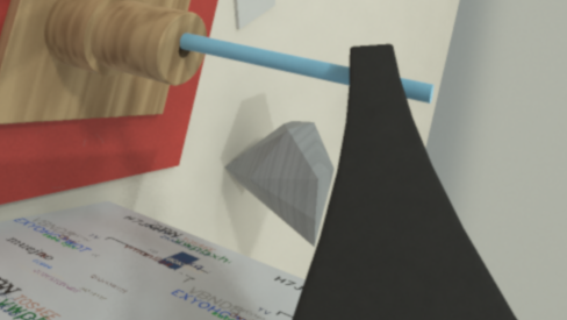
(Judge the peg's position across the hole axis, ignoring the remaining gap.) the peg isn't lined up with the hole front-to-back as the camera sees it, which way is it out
forward, toward the camera
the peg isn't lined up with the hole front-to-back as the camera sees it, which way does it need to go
back, away from the camera
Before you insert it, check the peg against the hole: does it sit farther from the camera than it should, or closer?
Closer
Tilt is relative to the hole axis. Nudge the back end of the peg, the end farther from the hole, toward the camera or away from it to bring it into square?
Toward the camera
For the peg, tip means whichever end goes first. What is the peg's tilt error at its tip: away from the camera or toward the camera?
The tip is off by 3° toward the camera.
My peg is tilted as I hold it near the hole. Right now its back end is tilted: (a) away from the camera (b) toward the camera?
a
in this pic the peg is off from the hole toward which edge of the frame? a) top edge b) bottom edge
a
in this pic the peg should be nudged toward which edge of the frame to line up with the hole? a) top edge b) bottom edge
b
